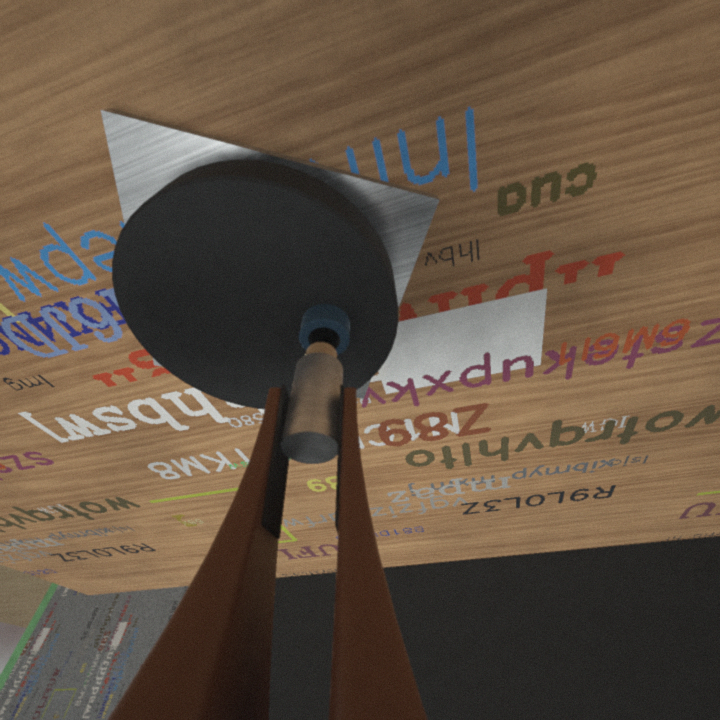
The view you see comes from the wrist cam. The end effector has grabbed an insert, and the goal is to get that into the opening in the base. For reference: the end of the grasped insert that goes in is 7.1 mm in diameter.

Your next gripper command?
It's lined up and straight, so push it straight in.
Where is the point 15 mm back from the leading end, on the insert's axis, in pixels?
(315, 403)
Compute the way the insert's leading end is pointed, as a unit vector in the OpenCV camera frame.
[0.00, -0.68, 0.73]
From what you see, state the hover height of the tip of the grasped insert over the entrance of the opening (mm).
5
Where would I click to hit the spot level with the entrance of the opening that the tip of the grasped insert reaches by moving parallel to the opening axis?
(323, 340)
